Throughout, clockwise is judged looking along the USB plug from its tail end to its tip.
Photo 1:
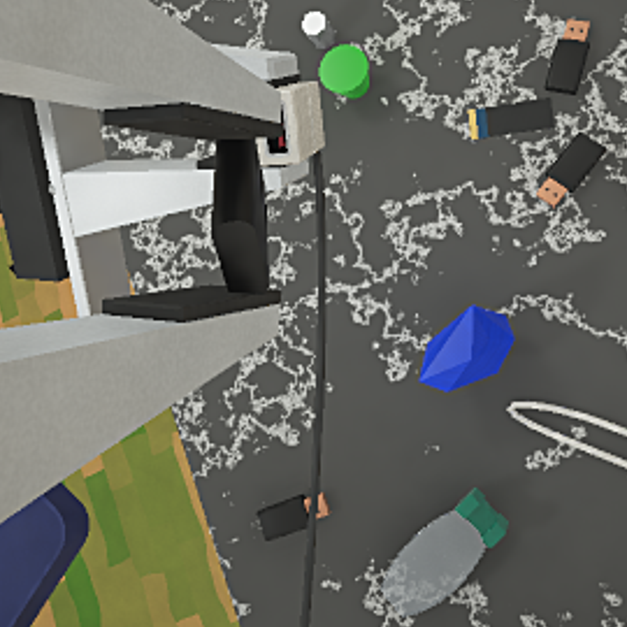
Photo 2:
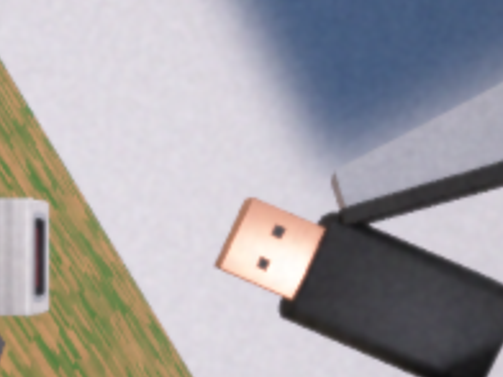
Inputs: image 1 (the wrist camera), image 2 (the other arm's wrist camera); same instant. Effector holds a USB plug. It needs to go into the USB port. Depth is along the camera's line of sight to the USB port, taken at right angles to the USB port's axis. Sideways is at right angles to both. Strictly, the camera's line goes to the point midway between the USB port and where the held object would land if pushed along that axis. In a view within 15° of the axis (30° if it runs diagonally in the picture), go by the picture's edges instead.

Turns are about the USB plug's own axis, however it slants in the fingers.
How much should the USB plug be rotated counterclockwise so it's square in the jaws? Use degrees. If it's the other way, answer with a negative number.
-12
